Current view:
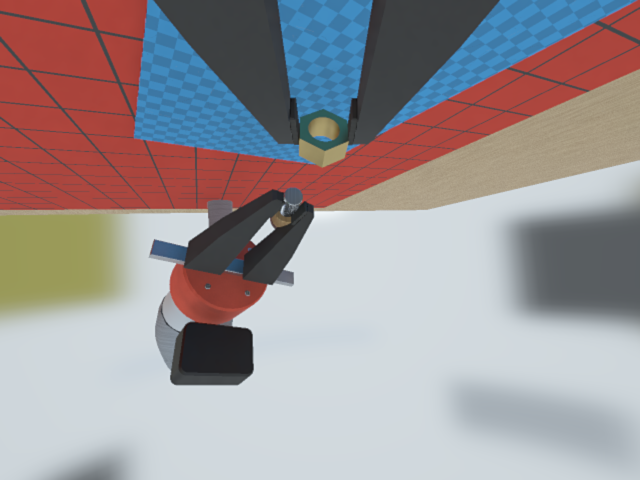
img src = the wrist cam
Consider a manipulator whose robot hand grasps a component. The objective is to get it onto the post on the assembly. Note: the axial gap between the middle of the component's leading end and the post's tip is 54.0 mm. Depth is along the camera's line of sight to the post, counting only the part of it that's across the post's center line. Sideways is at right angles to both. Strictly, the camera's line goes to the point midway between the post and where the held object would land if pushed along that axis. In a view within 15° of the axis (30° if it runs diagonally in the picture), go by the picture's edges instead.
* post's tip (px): (293, 196)
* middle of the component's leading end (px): (321, 147)
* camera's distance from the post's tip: 17.5 cm
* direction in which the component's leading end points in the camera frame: [-0.10, 0.40, 0.91]
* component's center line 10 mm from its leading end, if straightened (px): (327, 134)
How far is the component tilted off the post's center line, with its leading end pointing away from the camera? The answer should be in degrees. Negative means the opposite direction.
-9
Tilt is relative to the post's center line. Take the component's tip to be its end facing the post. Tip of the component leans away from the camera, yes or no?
No
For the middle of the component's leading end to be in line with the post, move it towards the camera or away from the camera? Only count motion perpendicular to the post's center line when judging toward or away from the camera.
towards
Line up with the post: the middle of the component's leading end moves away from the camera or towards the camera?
towards
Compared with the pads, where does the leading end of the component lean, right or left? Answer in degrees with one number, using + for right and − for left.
-6
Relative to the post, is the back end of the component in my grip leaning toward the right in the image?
No
